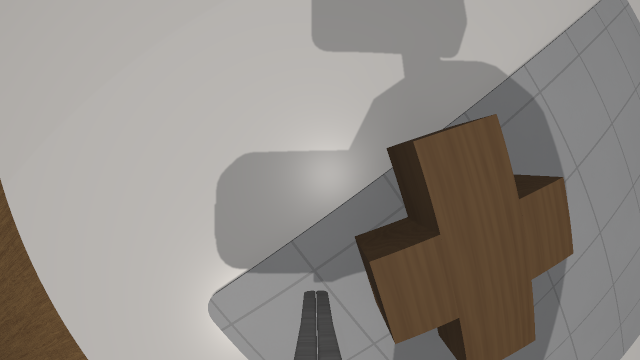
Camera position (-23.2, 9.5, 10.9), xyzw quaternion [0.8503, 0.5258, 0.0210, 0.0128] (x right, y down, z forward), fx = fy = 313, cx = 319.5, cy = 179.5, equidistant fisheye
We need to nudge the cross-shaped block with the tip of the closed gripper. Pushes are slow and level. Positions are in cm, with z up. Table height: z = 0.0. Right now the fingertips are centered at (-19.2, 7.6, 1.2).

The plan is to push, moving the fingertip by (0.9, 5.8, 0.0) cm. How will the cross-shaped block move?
It slides along with almost no turn.
